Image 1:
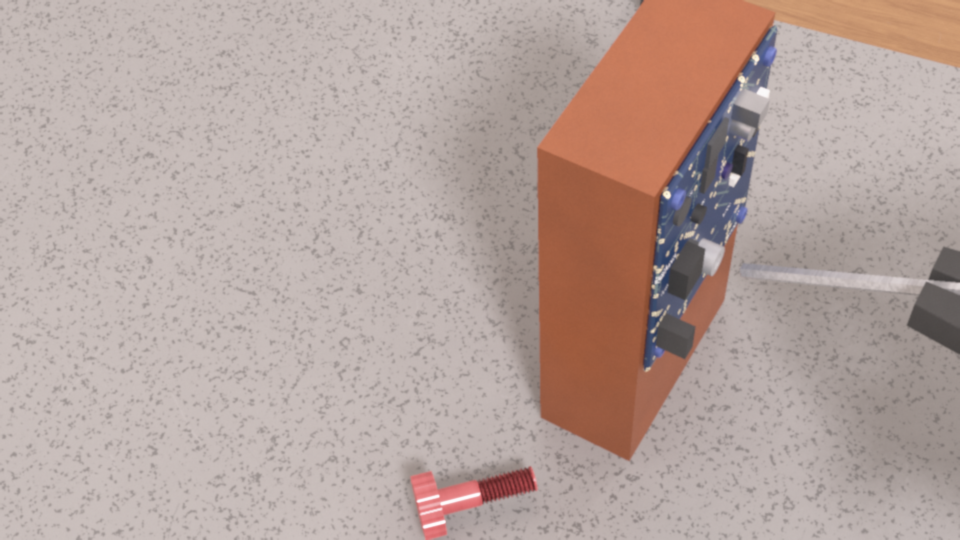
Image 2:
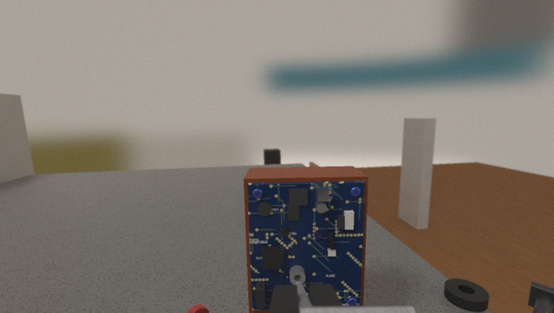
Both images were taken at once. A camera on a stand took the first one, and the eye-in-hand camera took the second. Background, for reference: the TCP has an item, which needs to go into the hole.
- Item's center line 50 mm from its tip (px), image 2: (303, 300)
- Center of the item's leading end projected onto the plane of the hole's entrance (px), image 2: (297, 277)

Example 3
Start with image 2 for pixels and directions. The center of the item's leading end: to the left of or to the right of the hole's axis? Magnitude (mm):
Right, 0.1 mm

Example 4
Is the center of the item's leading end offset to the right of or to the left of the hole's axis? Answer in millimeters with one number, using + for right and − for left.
0.1
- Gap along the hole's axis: 7.3 mm
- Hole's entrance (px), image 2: (297, 278)
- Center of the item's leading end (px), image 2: (298, 285)

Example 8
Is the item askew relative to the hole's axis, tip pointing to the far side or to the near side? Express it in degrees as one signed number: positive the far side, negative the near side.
29.3

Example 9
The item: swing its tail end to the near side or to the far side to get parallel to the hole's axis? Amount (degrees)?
Far side, 29.3°
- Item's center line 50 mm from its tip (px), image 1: (917, 287)
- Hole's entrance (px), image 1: (717, 261)

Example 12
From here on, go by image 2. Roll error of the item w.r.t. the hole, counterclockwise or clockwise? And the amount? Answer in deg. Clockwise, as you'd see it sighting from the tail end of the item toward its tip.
Can't tell exactly from this view: somewhere between 21.0° clockwise and 9.0° counterclockwise. A closer look or another angle would help.
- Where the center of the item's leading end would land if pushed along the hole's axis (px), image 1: (718, 259)
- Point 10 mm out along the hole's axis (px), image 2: (299, 290)
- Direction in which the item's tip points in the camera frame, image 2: [0.03, 0.33, 0.94]
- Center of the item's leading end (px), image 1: (743, 270)
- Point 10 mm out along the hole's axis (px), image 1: (752, 276)
